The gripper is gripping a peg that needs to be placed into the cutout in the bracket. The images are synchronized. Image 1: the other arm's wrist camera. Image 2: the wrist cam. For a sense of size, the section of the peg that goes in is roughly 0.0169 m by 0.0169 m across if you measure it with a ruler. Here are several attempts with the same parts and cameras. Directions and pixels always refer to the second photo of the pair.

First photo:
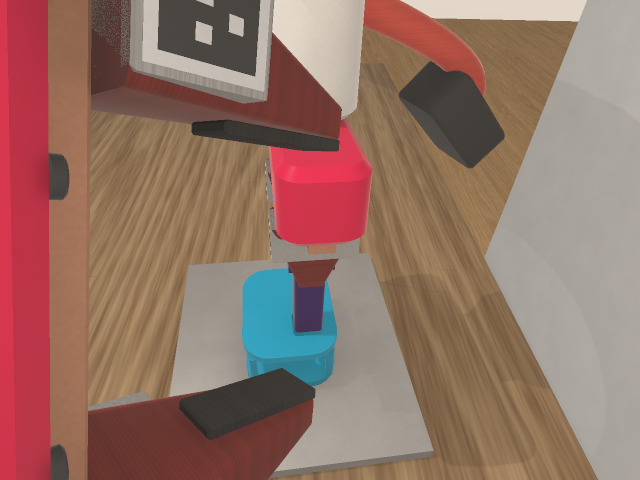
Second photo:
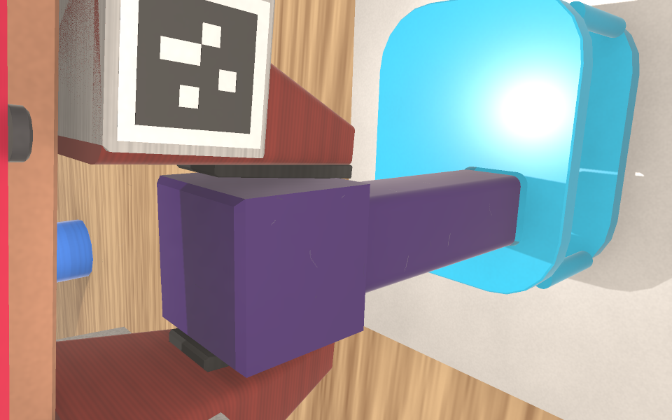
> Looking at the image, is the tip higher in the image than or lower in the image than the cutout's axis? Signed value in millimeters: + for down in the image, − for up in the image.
0
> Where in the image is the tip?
[485, 206]
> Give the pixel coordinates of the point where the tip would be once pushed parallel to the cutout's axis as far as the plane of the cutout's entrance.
[491, 205]

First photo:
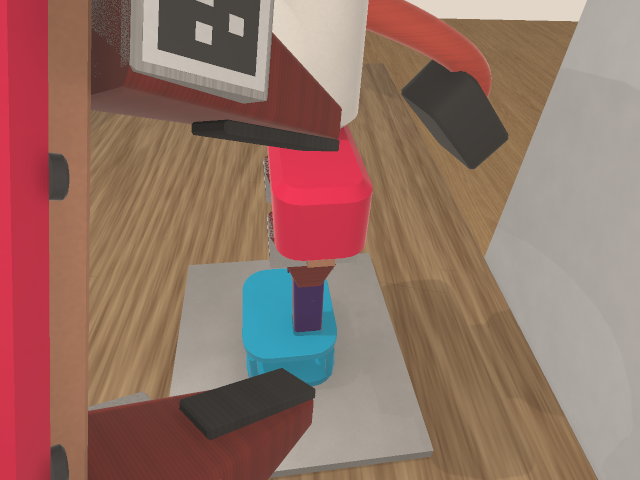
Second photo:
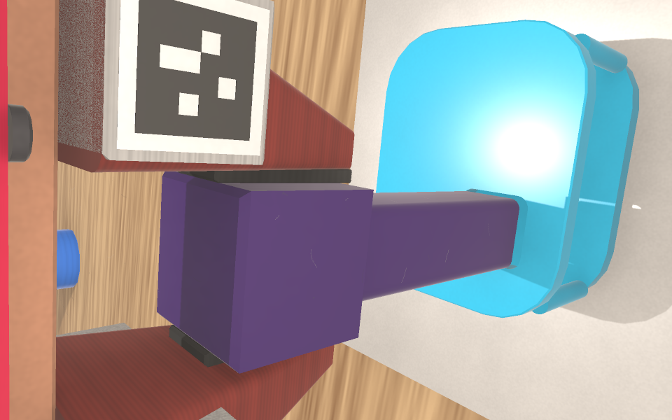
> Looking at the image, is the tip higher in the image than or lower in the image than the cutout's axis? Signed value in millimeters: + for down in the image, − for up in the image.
0
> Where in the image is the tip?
[483, 228]
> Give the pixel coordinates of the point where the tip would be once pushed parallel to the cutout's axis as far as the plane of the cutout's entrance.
[489, 227]

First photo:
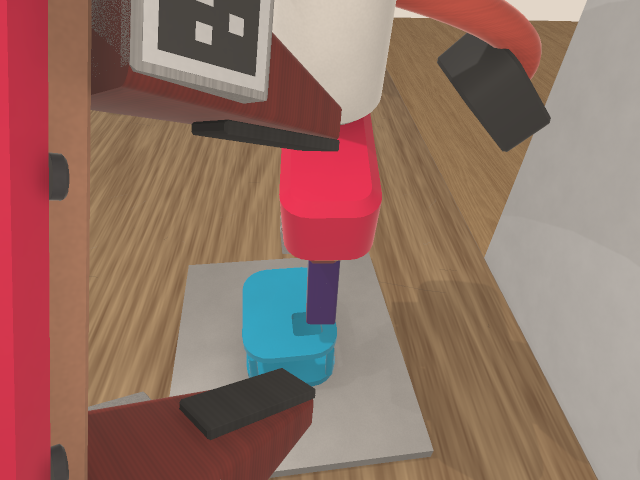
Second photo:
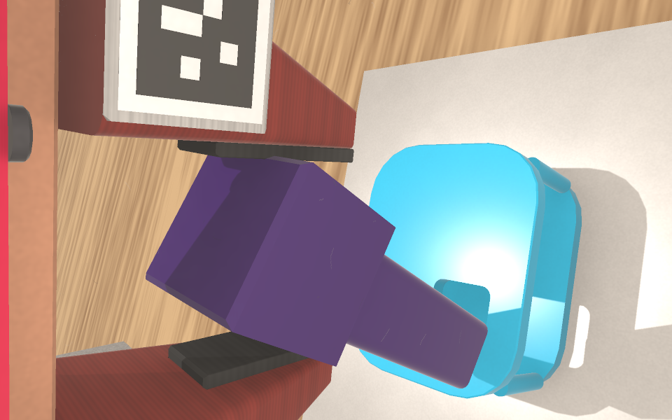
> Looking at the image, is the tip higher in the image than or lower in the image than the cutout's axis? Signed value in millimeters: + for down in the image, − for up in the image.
+8
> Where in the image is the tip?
[447, 345]
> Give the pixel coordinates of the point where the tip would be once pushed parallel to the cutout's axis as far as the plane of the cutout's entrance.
[476, 344]
